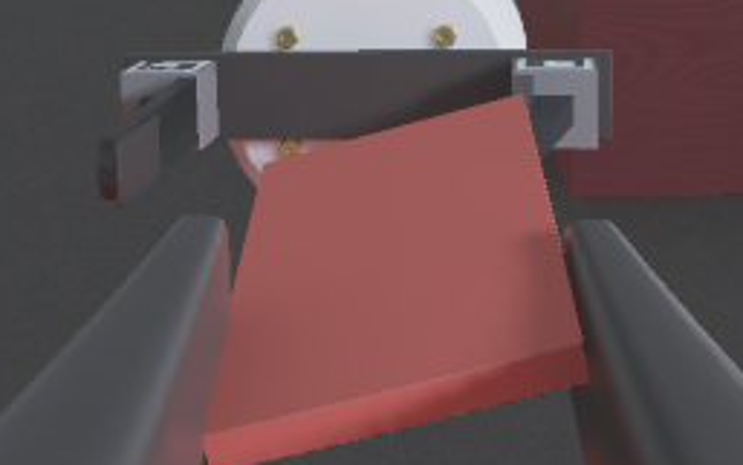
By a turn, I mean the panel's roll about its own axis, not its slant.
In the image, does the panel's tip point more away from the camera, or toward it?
Away
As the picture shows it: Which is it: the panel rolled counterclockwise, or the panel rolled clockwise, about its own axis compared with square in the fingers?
Counterclockwise
